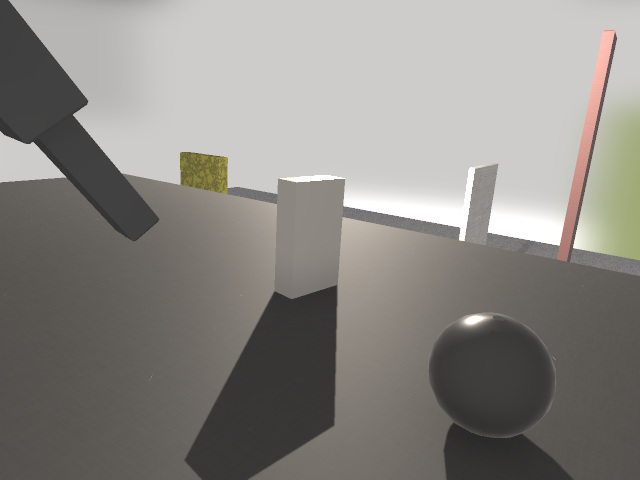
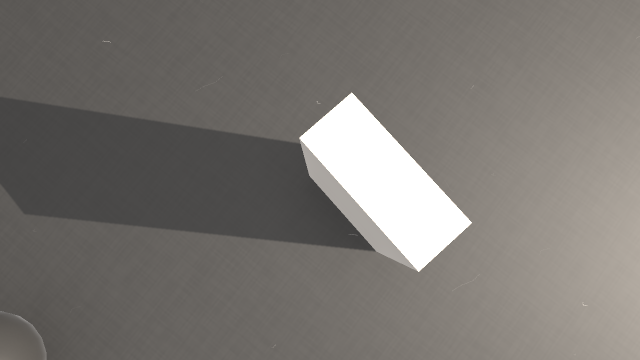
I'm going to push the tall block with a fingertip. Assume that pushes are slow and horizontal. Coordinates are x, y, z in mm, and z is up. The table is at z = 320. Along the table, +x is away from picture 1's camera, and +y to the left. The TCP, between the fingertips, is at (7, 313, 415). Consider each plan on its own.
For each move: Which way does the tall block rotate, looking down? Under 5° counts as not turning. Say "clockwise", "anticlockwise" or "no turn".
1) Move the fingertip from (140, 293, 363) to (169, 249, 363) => no turn
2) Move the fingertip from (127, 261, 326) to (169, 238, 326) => no turn
